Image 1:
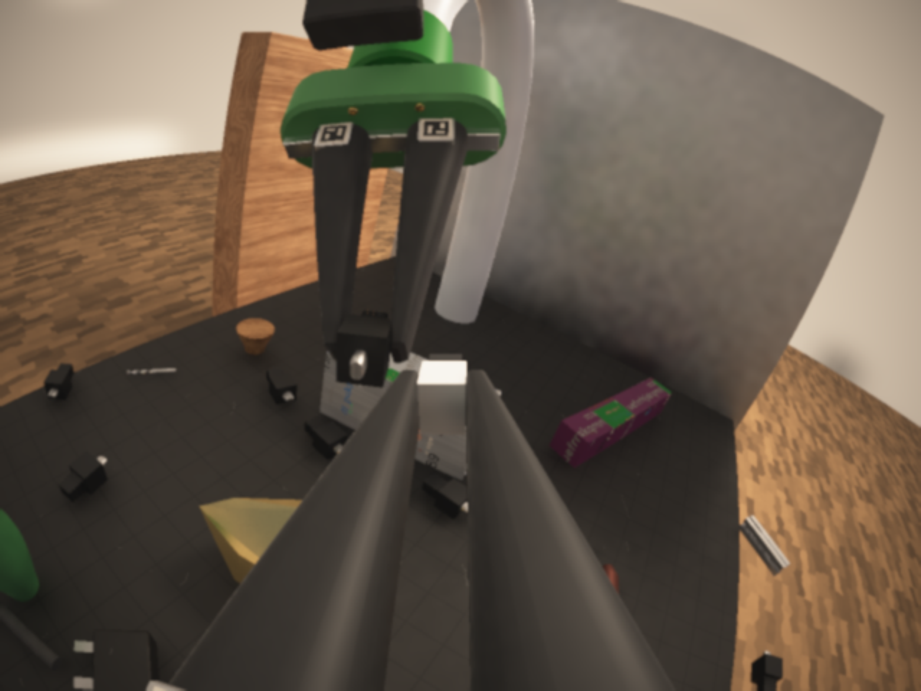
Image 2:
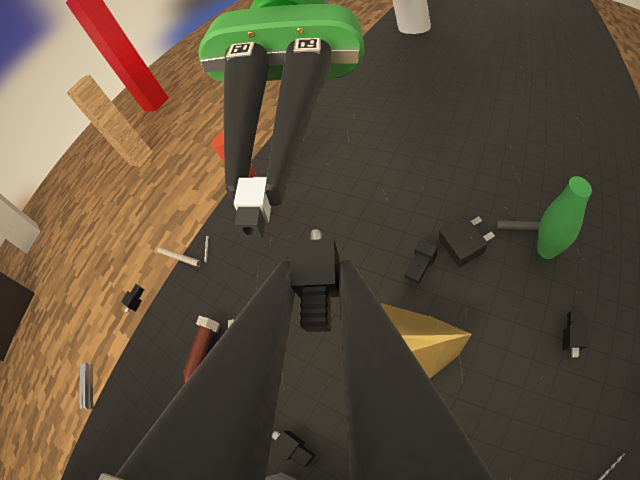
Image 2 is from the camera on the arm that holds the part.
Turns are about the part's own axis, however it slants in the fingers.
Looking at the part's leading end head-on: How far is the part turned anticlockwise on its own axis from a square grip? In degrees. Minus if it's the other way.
-8
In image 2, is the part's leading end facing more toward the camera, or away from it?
Away
